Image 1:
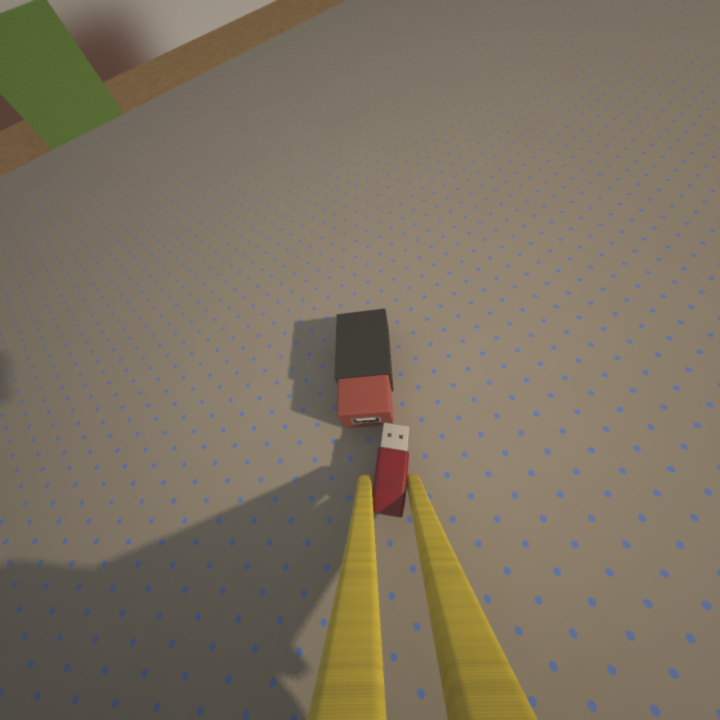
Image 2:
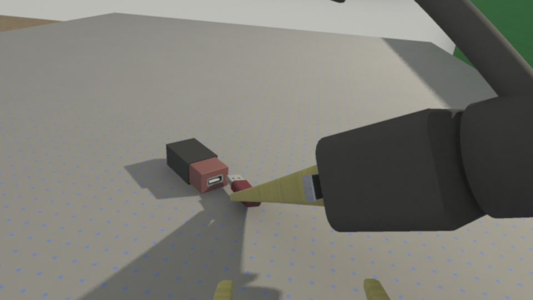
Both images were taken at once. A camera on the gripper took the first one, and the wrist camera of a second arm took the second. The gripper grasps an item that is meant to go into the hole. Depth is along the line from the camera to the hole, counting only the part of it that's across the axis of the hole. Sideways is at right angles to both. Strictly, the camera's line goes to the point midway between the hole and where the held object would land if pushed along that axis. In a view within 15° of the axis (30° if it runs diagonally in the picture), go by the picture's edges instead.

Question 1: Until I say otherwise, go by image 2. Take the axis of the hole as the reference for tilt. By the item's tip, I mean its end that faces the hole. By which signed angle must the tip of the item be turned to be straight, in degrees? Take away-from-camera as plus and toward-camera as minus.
-6°
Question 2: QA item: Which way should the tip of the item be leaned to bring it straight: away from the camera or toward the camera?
The tip should be leaned 6° toward the camera.
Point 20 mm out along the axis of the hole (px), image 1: [367, 462]
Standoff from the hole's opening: 4 mm
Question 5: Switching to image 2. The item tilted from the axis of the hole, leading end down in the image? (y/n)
No
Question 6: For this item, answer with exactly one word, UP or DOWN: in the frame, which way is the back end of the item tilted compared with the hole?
DOWN
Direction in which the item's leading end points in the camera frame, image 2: [-0.47, -0.43, 0.77]
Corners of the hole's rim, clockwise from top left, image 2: [208, 179], [221, 175], [221, 180], [208, 185]
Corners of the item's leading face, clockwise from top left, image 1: [383, 422], [409, 426], [408, 429], [383, 425]
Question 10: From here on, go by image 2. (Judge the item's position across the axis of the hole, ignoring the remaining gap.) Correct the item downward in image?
Yes
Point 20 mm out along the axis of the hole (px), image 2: [228, 191]
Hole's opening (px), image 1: [366, 420]
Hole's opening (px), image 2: [215, 180]
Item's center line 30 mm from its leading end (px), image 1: [388, 492]
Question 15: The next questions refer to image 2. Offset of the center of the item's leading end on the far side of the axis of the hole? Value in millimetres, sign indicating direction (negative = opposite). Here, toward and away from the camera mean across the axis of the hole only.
9
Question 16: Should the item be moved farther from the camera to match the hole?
No
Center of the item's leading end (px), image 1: [396, 425]
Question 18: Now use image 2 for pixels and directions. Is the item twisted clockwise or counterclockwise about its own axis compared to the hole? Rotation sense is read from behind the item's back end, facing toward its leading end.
Clockwise
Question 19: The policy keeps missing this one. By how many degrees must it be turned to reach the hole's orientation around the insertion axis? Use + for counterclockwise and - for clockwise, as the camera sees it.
10°
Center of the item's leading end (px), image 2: [232, 177]
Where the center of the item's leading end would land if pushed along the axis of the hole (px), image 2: [230, 175]
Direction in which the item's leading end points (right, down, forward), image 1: [0.16, -0.86, 0.49]
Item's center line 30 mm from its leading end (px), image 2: [248, 196]
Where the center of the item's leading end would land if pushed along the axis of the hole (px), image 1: [395, 417]
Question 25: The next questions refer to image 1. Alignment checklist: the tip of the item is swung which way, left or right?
right
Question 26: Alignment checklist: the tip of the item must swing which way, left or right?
left
